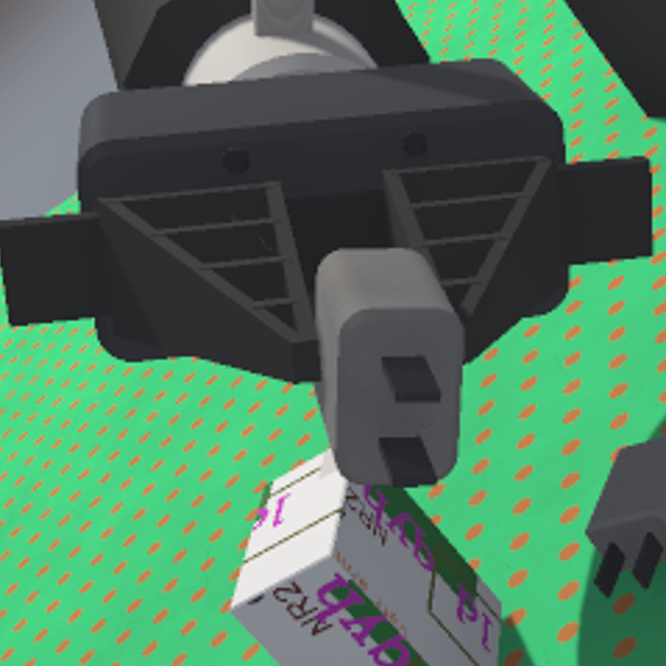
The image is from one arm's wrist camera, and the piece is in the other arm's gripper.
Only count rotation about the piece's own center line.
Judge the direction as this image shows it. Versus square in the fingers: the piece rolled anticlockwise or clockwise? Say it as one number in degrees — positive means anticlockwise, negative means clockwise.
-6
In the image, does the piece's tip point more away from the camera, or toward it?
Toward
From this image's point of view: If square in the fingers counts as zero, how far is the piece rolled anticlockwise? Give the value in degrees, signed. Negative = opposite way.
-6
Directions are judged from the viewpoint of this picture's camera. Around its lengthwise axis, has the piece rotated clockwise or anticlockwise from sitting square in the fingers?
Clockwise
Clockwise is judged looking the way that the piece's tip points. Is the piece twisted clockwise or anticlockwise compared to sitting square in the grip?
Anticlockwise
